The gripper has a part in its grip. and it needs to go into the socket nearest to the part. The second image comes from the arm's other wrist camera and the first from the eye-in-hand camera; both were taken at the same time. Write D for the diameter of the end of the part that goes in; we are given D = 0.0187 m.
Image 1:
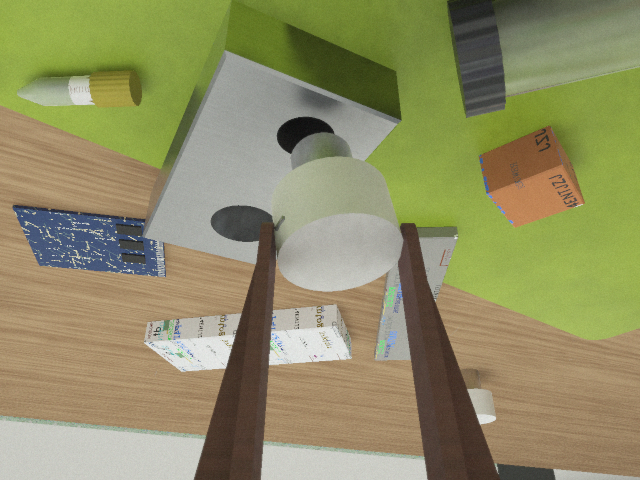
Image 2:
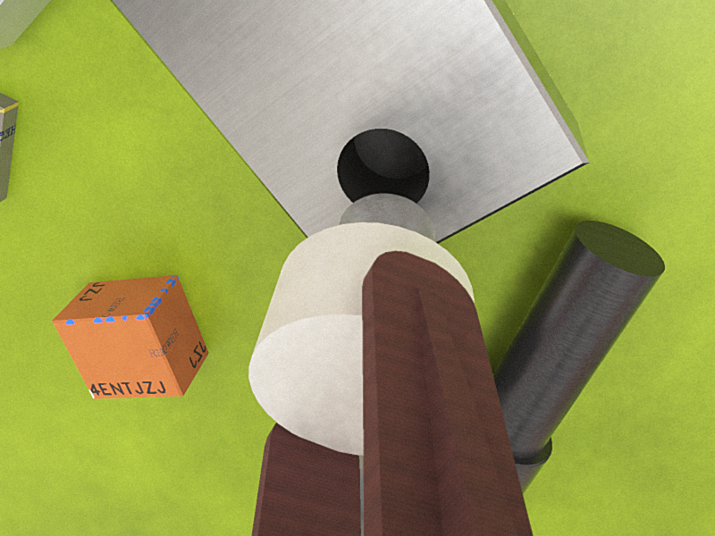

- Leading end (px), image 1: [320, 155]
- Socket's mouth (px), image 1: [305, 137]
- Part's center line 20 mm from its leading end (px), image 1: [330, 202]
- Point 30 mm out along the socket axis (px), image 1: [304, 212]
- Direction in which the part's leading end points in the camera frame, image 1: [-0.14, -0.78, 0.62]
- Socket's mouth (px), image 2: [382, 173]
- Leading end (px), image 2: [386, 231]
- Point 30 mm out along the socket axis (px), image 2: [355, 245]
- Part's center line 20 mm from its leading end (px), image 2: [374, 303]
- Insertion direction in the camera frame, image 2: [0.18, -0.52, 0.83]
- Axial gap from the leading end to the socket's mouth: 12.2 mm
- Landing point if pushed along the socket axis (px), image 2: [395, 203]
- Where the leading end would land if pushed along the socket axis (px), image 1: [320, 126]
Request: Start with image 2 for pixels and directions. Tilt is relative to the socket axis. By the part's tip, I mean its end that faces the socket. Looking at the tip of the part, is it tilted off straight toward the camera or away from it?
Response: Toward
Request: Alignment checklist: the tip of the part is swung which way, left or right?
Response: left
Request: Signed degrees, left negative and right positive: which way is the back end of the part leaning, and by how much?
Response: +4.7°
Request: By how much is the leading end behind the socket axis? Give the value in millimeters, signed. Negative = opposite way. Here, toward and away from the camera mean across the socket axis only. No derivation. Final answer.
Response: 5.6
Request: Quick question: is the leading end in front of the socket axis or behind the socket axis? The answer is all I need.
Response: Behind
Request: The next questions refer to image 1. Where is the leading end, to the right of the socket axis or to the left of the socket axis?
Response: Right
